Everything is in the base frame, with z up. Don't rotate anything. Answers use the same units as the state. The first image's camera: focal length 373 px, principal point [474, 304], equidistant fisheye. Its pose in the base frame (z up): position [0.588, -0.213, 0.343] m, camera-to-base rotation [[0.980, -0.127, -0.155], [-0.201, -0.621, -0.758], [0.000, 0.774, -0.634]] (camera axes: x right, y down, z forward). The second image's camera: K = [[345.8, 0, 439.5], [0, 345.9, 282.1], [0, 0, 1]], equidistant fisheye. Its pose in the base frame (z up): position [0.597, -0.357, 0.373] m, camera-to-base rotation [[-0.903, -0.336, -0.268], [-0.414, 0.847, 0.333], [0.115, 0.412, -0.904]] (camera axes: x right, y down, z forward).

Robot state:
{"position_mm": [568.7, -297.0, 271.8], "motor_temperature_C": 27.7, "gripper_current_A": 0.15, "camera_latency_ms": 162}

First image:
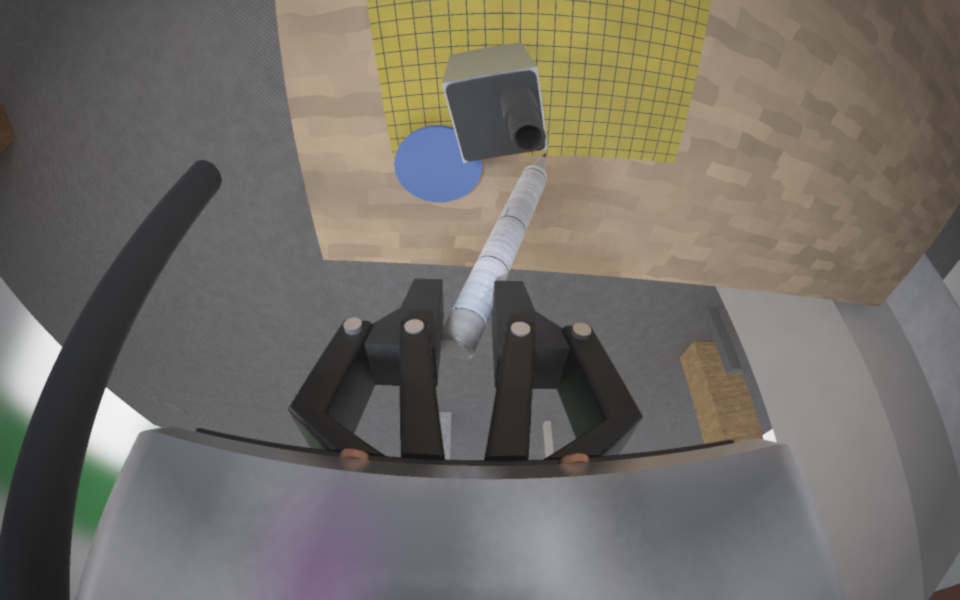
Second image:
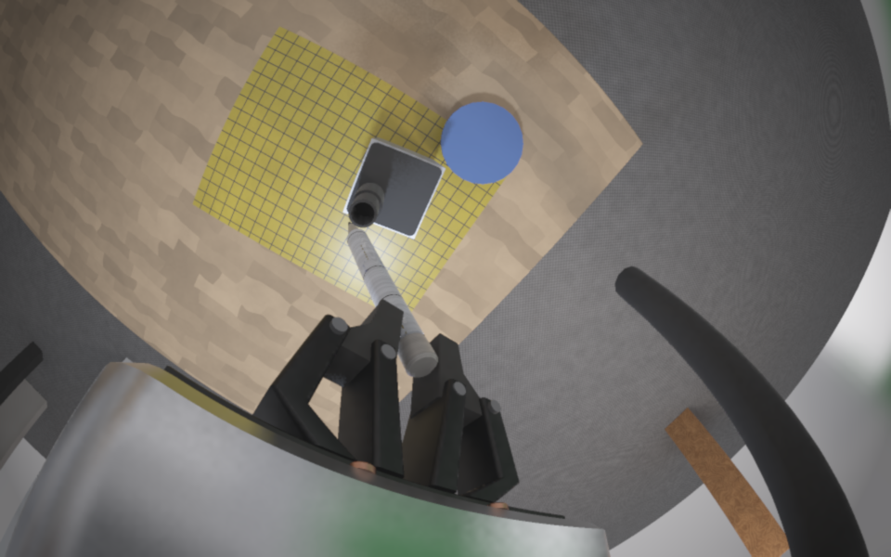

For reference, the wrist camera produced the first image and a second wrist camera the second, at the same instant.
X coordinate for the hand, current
568.7 mm

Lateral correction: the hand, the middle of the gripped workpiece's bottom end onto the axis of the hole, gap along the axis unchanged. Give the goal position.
[563.4, -298.5, 271.8]
